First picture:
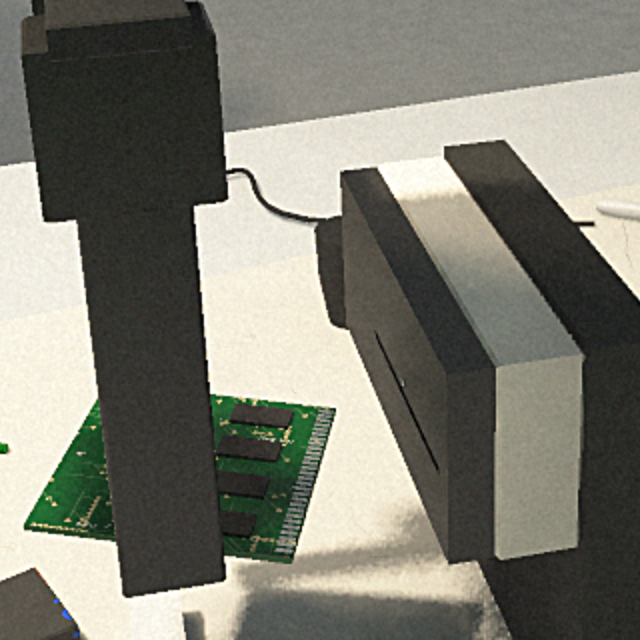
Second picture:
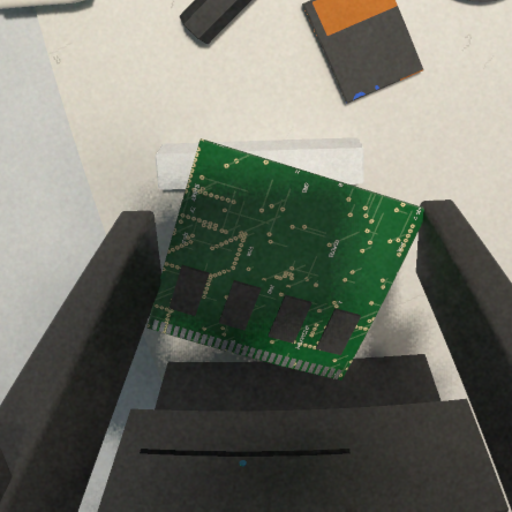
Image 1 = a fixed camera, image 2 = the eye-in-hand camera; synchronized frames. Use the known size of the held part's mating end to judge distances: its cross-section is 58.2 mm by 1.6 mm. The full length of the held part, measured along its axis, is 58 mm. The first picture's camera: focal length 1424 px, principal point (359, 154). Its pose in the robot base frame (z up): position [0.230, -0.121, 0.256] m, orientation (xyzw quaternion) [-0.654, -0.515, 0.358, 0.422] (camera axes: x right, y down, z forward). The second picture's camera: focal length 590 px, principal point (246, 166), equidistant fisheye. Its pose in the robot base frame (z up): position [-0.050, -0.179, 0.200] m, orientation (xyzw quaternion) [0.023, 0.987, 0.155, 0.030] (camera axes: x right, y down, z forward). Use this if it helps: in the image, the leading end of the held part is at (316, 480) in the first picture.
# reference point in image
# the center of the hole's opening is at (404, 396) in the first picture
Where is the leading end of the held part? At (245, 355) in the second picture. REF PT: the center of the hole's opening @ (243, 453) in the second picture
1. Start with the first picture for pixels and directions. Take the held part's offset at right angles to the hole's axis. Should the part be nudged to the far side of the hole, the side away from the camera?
No
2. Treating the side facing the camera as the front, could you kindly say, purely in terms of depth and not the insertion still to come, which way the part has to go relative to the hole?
Toward the front
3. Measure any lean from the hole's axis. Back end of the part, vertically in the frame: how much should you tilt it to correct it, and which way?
15°, down
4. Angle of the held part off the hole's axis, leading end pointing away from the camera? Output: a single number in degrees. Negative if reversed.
-15
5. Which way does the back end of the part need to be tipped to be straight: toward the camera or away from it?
The back end needs to be tipped toward the camera.
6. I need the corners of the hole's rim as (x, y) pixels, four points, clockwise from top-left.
(375, 330), (438, 466), (438, 474), (375, 338)
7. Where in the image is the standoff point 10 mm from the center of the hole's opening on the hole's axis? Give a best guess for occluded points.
(361, 403)
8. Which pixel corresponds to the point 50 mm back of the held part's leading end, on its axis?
(103, 454)
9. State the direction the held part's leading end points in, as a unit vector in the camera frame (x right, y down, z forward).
[0.99, 0.09, -0.12]
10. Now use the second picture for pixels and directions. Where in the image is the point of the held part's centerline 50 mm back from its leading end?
(305, 205)
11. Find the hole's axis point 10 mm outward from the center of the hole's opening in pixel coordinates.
(241, 428)
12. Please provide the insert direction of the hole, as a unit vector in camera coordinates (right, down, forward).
[0.06, 0.95, 0.30]
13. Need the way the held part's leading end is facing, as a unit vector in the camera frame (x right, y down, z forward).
[-0.29, 0.88, 0.38]
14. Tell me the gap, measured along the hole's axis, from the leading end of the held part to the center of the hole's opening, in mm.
21 mm
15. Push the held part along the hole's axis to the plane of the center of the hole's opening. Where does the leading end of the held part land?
(249, 409)
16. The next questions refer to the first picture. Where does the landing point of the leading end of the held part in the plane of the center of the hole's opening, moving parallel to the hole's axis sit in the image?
(405, 466)
